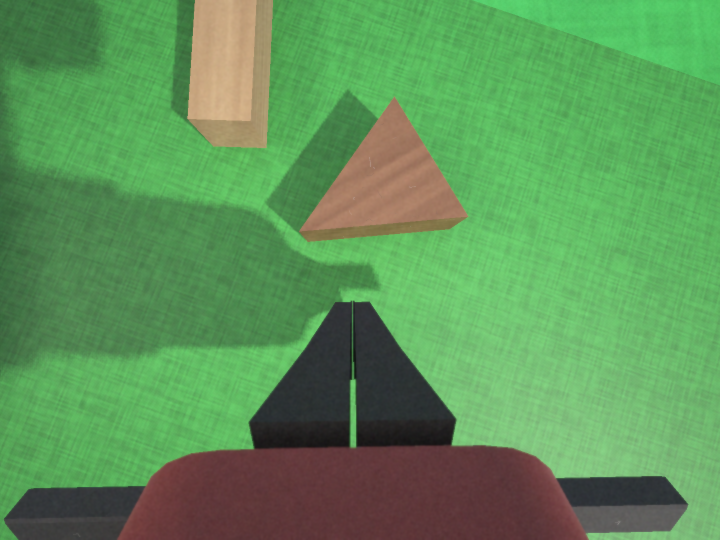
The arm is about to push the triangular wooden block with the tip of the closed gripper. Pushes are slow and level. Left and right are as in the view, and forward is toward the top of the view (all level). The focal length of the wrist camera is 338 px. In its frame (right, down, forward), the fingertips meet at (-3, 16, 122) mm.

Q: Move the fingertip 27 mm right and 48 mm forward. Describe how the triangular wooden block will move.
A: It slides, and turns counterclockwise by about 25° (seen from above).

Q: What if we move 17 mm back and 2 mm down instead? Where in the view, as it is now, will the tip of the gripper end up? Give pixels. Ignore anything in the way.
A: (352, 361)

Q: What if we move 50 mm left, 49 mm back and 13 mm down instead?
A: (224, 438)

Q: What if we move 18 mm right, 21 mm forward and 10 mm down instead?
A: (398, 259)

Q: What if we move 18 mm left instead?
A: (303, 314)
